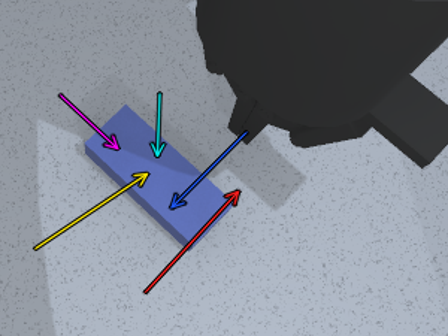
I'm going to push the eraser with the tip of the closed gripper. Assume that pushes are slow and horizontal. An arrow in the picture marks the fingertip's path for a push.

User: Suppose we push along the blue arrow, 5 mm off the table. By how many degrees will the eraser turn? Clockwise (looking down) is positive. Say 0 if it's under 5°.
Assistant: 33
